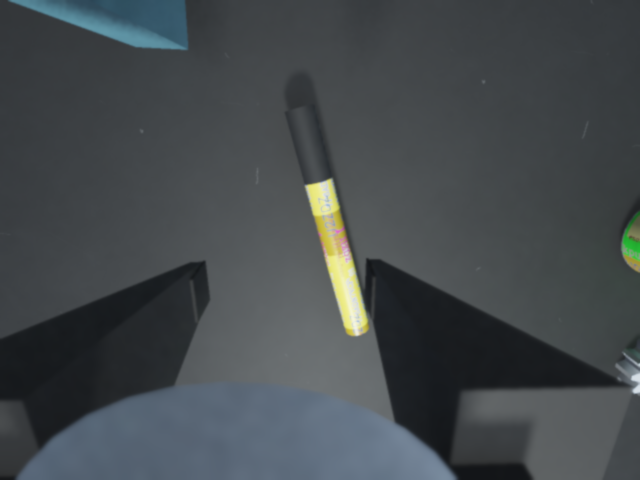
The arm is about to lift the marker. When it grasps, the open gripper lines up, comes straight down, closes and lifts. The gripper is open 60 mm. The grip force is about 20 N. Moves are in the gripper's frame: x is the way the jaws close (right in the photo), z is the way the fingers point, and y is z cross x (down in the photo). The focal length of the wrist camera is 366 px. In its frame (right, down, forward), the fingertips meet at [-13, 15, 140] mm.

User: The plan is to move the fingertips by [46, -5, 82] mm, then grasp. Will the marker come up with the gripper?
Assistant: No.

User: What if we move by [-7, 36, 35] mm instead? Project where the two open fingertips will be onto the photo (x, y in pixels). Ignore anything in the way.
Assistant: [220, 315] and [338, 313]

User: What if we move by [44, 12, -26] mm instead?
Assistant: [327, 345] and [508, 342]

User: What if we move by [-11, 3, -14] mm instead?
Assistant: [166, 307] and [339, 304]

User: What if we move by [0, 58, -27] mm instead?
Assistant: [205, 457] and [369, 453]

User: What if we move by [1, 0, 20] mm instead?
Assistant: [222, 260] and [360, 258]

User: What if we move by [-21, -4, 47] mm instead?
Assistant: [189, 231] and [310, 230]

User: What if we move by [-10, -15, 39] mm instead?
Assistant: [204, 215] and [332, 214]
